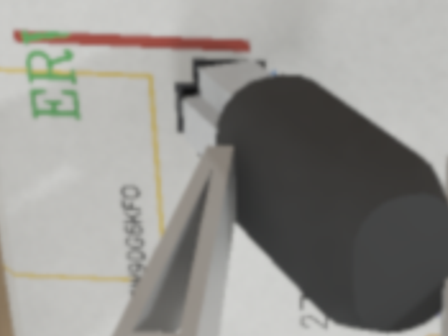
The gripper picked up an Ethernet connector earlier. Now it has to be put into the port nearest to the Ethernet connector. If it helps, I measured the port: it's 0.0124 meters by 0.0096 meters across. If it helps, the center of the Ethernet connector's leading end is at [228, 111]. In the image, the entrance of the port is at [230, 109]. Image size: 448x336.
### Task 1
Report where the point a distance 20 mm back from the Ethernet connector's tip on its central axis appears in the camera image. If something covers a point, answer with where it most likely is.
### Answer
[293, 167]
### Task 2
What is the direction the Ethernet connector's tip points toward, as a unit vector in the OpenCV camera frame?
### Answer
[-0.45, -0.31, 0.84]
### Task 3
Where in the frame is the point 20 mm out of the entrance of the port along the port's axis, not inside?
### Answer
[206, 206]
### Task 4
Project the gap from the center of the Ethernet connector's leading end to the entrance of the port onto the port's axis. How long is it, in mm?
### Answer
2.7 mm
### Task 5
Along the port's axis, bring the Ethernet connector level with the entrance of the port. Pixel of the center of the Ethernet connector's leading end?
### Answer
[231, 99]
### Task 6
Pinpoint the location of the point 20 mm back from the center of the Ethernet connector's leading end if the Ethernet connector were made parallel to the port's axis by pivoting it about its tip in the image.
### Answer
[202, 209]
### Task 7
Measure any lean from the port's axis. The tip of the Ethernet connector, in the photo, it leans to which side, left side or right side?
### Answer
left
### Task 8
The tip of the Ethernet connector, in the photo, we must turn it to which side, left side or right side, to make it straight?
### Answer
right
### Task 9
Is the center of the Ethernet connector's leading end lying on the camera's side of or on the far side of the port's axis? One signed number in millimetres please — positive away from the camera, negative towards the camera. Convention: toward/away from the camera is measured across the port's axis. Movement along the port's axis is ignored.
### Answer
-1.4
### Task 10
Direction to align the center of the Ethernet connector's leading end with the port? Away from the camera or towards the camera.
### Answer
Away
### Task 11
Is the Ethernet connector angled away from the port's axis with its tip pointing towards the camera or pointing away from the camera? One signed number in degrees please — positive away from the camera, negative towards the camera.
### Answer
20
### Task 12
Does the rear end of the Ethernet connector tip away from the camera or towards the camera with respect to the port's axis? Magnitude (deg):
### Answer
20° towards
